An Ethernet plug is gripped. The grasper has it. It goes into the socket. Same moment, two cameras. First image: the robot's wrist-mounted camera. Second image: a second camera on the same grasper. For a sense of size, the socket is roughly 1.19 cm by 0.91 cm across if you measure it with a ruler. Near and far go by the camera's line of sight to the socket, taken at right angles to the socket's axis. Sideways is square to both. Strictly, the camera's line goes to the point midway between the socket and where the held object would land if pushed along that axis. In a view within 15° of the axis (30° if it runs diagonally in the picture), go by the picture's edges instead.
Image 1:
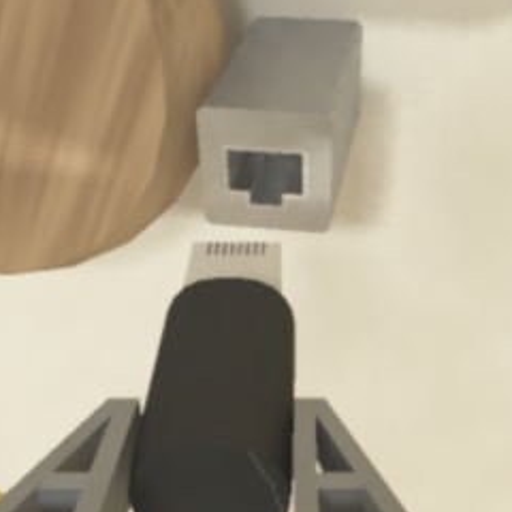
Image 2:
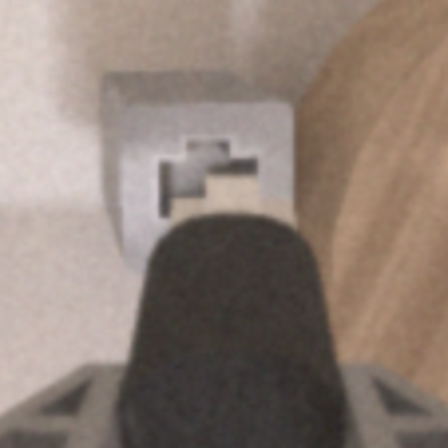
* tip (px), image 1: (238, 263)
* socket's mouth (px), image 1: (265, 172)
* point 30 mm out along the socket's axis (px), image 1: (221, 276)
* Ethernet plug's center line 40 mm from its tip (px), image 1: (214, 457)
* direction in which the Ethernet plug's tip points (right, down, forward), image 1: [0.00, -0.56, 0.83]
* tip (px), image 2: (232, 229)
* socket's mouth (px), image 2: (208, 187)
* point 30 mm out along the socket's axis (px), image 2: (252, 244)
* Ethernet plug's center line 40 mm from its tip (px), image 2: (232, 400)
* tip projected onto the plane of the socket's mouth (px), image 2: (198, 183)
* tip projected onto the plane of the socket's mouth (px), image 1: (273, 176)
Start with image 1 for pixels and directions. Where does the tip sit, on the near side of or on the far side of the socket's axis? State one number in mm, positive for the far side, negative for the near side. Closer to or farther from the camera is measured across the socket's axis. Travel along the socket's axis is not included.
0.1
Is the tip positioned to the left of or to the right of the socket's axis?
right
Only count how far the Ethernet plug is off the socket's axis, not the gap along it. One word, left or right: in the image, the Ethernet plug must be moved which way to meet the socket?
left
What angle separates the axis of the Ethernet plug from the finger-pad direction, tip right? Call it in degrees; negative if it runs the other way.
0
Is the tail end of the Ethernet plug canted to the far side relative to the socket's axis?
no
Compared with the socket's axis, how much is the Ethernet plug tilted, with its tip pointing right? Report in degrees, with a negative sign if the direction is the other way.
-7
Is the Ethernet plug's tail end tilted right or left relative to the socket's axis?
right
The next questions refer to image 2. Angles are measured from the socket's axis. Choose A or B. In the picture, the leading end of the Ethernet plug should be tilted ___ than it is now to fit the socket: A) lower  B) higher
A
